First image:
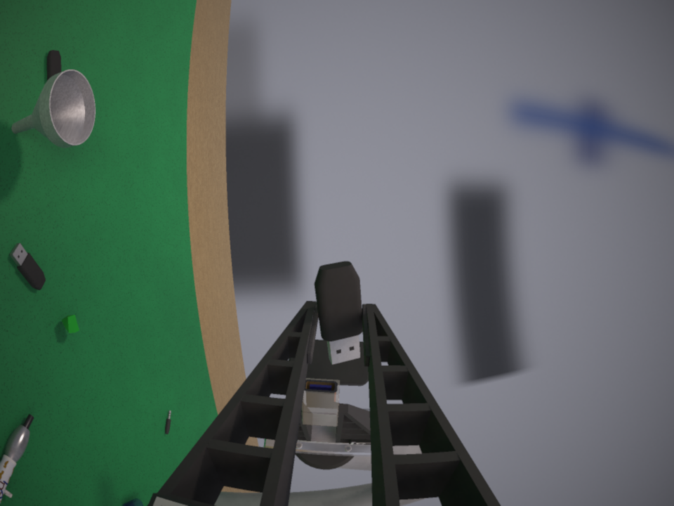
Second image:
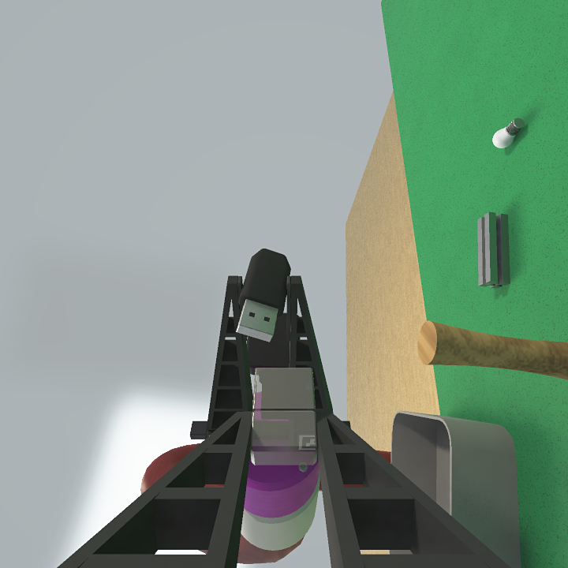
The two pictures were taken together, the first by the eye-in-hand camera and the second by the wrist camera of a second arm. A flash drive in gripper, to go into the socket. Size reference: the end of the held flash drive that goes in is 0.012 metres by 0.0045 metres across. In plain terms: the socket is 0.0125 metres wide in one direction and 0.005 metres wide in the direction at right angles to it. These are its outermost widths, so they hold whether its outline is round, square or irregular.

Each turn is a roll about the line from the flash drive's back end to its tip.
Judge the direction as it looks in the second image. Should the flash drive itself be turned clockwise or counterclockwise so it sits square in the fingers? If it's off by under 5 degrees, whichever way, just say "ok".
Counterclockwise
